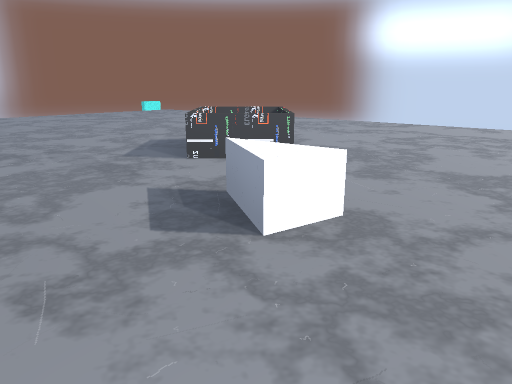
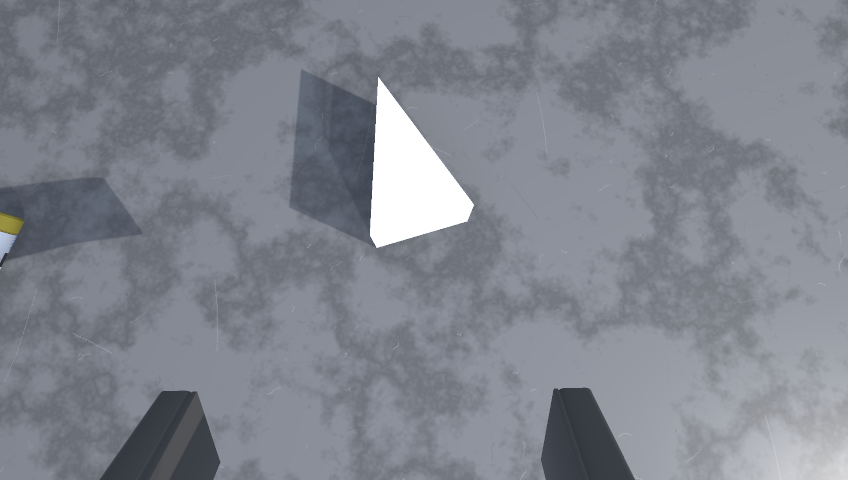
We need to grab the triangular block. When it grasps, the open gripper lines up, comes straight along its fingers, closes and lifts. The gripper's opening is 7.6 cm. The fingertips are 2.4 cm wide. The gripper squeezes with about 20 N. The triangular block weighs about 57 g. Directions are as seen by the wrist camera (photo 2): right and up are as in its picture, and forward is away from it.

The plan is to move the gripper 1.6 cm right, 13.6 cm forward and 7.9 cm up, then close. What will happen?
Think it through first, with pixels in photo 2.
Open fingertips: [360, 169] and [509, 168]
Their height above the table: 1.5 cm
Way in: clear.
The fingers overlap it by 3.5 cm from their tips.
Width at the pads: 4.6 cm
Once gripped, the pads press on it head-on.
Weight: about 57 g
Center of mass: [408, 181]
The pads can hold that.
Answer: It's held firmly, and lifts cleanly.
